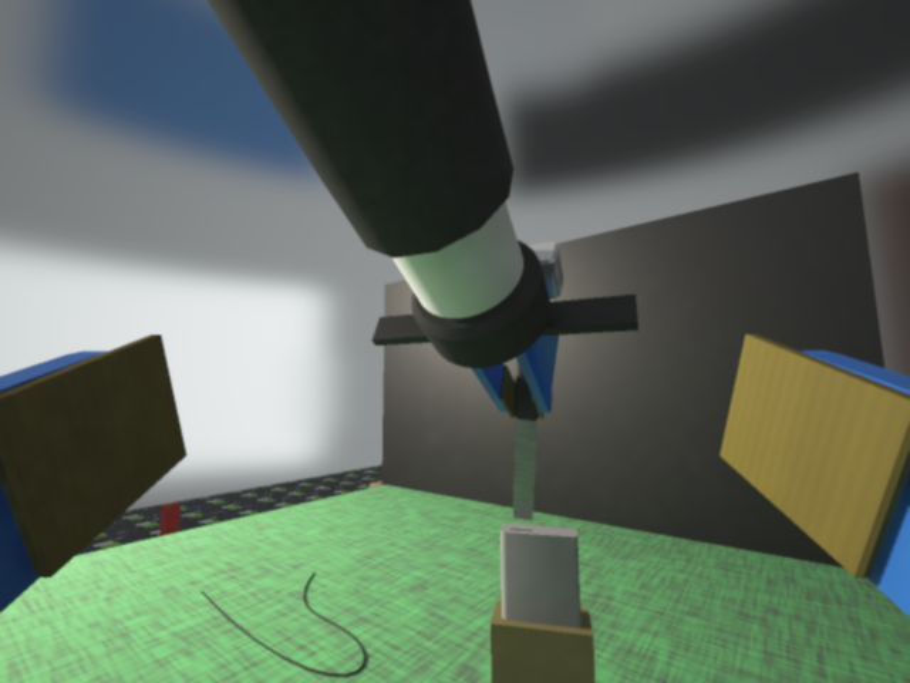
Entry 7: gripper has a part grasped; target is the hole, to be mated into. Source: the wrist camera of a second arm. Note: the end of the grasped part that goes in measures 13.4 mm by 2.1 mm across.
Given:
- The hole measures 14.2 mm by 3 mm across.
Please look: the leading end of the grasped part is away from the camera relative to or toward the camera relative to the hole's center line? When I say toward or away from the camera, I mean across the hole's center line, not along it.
Away
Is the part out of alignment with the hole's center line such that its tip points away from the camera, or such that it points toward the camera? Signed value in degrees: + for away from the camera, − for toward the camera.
6
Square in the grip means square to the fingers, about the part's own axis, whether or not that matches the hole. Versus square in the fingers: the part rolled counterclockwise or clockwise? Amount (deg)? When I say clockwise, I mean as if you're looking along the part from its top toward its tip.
Can't tell exactly from this view: probably between 6° clockwise and 27° counterclockwise. A closer look or another angle would help.
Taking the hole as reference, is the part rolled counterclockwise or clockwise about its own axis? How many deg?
Unclear from this view: probably between 8° clockwise and 25° counterclockwise. A closer look or another angle would help.
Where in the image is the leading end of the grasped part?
[522, 519]
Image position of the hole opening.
[521, 529]
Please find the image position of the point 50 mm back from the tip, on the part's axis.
[525, 442]
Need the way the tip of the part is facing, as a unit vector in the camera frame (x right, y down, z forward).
[-0.04, 1.00, 0.00]
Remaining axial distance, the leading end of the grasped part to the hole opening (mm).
3.4 mm
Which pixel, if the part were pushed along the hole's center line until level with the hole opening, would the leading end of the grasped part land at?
[522, 524]
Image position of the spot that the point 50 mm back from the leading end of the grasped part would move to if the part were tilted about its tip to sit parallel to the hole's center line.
[520, 441]
